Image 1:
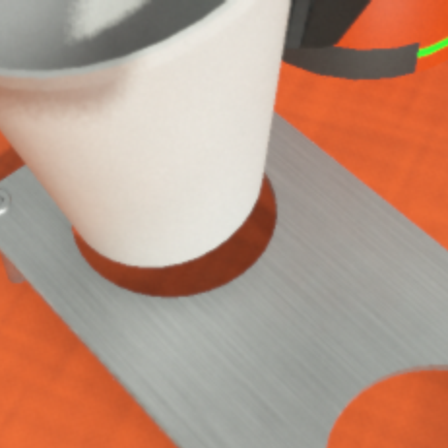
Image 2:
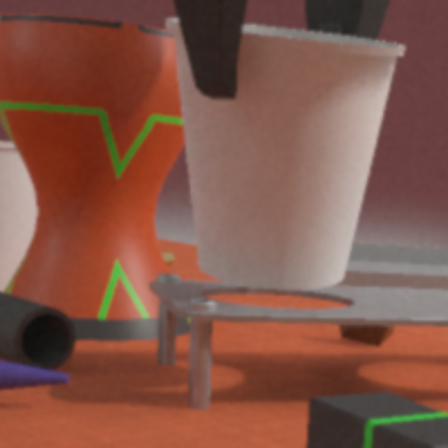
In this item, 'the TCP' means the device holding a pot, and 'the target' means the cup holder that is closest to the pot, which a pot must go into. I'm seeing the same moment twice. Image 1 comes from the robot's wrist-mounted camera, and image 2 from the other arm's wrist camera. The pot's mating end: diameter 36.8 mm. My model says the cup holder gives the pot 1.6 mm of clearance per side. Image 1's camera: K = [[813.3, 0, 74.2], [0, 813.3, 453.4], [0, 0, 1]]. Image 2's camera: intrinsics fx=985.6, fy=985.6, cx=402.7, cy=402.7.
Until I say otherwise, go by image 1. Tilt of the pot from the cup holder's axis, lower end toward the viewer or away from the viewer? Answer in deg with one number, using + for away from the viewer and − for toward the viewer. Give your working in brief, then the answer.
Lower end at [162, 180]
30 mm back along its center line: [131, 59]
If it were straight, that would be at [158, 44]
The difference has a component of 11.3 px toward the viewer
At about 4.73 px/mm, that's 11.3 / 4.73 = 2.4 mm
Its back end leans asin(2.4 / 30) = 5° that way, so its lower end points away from the viewer
So: 5
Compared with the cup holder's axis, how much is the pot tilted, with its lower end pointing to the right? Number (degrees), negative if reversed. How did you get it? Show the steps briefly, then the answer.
Lower end at [162, 180]
30 mm back along its center line: [131, 59]
If it were straight, that would be at [158, 44]
The difference has a component of 27.5 px to the left
At about 6.54 px/mm, that's 27.5 / 6.54 = 4.2 mm
Its back end leans asin(4.2 / 30) = 8° that way, so its lower end points to the right
So: 8
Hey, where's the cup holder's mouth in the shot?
[172, 211]
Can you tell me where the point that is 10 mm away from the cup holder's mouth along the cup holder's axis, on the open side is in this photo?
[172, 174]
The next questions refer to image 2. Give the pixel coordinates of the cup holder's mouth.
[278, 297]
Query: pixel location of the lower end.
[272, 269]
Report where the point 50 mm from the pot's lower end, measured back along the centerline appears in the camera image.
[285, 64]
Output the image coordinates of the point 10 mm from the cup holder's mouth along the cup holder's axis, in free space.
[280, 258]
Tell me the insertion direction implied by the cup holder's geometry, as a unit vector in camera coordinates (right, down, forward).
[-0.08, 0.97, 0.22]
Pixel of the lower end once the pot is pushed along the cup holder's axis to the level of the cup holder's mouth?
[270, 297]
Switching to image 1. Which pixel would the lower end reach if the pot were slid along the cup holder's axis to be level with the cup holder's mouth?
[162, 206]
